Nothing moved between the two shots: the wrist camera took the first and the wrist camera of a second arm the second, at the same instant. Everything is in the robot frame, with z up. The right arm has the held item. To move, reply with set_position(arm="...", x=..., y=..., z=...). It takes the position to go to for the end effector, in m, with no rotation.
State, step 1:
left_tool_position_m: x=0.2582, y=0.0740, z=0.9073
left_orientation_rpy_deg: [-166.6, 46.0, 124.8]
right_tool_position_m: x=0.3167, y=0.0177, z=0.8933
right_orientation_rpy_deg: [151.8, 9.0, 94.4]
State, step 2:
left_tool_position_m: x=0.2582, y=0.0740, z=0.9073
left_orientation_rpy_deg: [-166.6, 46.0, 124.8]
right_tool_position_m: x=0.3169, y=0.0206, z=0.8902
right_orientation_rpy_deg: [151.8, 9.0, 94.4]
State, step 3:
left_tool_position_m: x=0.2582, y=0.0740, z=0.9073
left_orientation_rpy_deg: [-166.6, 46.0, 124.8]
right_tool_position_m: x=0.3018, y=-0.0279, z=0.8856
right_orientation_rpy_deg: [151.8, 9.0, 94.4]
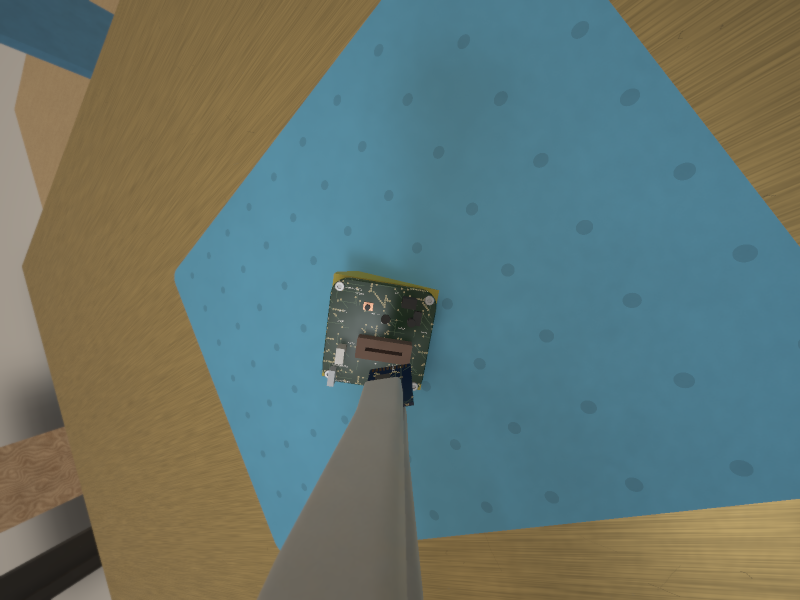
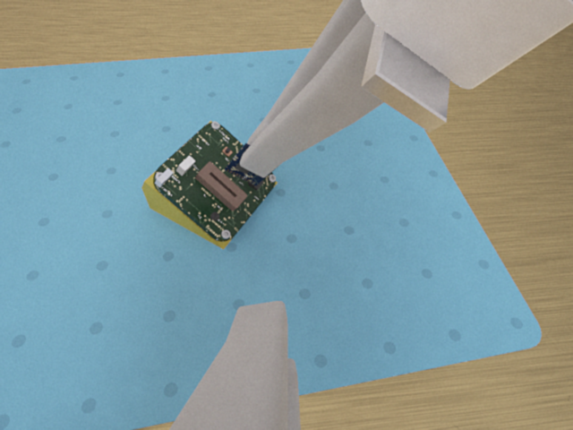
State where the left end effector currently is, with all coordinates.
x=0.2582, y=0.0740, z=0.9073

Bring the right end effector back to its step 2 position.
set_position(arm="right", x=0.3169, y=0.0206, z=0.8902)
